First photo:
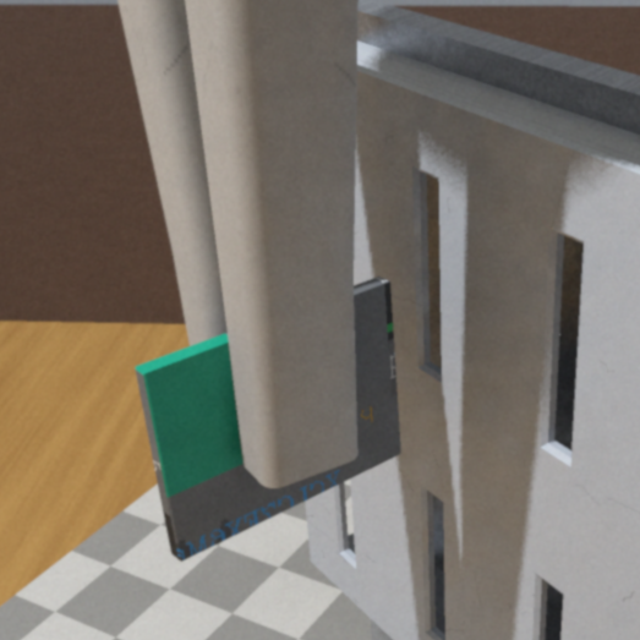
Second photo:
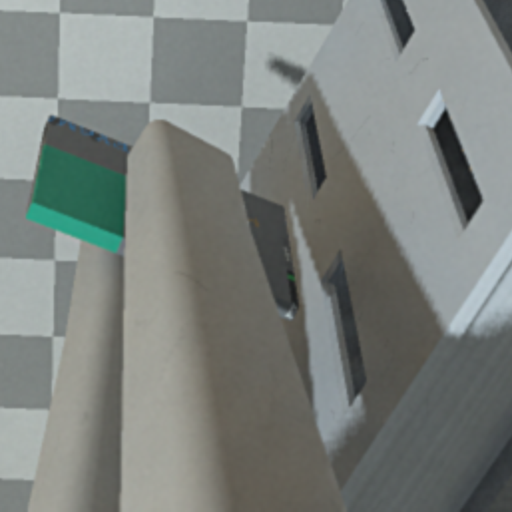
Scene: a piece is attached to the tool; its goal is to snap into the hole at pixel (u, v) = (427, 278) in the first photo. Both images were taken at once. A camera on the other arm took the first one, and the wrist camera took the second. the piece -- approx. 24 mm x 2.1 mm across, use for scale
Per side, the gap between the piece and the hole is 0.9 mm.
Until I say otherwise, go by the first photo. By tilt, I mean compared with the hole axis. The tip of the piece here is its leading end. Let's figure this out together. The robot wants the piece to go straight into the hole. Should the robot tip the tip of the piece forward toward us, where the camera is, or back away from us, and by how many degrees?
Forward toward us, 3 degrees.

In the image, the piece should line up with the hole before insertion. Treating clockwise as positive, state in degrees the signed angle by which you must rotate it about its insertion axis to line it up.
+2°

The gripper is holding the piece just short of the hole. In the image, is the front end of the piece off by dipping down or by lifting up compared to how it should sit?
up

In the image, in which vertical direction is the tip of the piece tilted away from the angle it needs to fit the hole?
Up

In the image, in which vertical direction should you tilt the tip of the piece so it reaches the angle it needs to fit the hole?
Down

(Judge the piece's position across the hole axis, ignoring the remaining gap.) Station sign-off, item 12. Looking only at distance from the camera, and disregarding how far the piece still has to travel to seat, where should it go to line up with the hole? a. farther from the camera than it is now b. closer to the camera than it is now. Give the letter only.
b

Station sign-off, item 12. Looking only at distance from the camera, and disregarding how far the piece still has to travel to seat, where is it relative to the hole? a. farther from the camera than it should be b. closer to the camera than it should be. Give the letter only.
a

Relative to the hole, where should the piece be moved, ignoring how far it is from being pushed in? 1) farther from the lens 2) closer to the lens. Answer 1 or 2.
2

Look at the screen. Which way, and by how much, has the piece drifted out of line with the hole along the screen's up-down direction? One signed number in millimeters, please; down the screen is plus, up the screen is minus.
+8.8 mm

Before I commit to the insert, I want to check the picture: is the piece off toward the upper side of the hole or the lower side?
It's off toward the lower side in the picture.

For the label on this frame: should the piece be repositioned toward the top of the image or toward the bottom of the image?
Top
